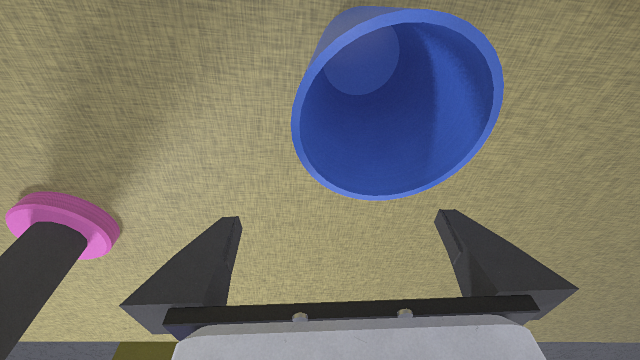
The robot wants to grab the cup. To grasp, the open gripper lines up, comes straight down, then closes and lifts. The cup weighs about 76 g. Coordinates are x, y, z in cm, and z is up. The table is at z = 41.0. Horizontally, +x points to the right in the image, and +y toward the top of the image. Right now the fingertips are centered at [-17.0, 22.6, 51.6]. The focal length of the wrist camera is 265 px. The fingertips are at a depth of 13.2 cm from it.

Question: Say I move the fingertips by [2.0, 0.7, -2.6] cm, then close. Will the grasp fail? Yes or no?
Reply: Yes

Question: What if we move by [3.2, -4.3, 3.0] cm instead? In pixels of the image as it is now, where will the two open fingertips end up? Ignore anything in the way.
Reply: [307, 319] and [493, 312]

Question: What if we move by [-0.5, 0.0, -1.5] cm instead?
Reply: [236, 200] and [416, 194]

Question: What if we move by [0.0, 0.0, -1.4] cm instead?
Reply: [245, 202] and [426, 196]

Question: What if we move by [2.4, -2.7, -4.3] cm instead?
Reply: [296, 197] and [436, 193]
